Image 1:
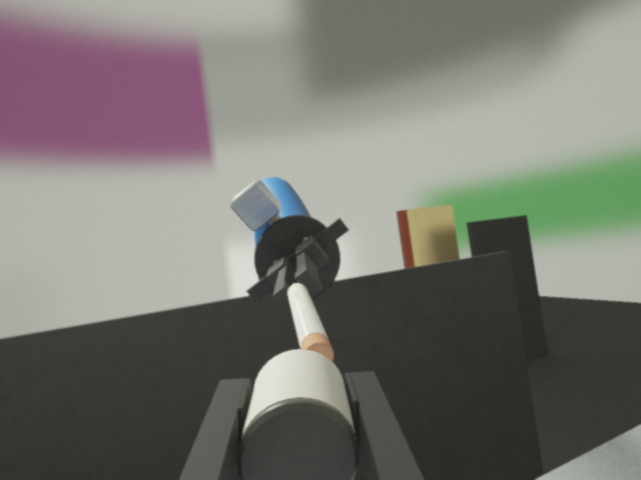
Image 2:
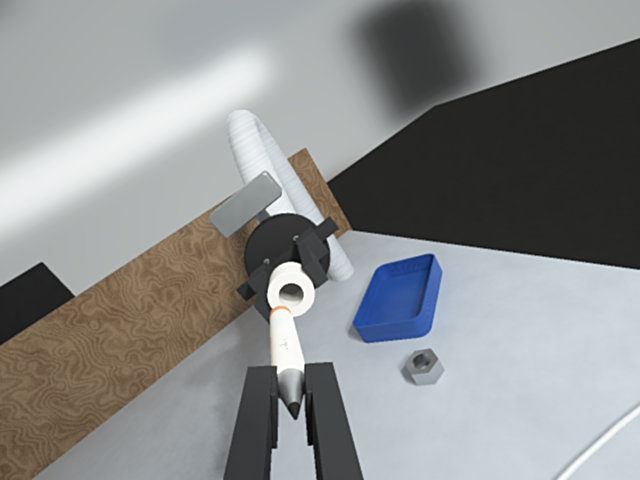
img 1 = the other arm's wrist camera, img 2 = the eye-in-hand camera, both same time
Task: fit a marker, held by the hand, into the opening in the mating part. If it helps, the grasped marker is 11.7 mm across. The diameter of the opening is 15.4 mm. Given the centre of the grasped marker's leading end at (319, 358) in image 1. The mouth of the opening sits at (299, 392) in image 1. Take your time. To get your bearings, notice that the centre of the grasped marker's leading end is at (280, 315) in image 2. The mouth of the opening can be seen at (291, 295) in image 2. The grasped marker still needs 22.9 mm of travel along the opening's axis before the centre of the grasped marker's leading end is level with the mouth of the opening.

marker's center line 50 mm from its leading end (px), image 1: (303, 311)
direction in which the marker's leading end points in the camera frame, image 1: [0.18, 0.16, -0.97]
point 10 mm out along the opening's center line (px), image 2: (291, 300)
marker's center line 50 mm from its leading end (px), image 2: (285, 347)
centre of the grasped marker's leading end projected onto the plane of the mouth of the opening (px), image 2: (281, 301)
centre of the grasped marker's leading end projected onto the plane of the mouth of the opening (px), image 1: (322, 389)
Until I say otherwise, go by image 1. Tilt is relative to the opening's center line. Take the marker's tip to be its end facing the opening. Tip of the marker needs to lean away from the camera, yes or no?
No
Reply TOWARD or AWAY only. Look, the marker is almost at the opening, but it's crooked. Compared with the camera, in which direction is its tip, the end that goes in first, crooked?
AWAY
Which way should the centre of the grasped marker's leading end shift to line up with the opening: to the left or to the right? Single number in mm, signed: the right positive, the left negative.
-7.2
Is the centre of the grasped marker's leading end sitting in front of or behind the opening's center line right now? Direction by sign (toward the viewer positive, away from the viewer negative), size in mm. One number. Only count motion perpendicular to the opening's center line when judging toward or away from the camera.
0.3
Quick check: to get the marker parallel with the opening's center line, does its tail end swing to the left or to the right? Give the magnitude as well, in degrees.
right, 6.1°
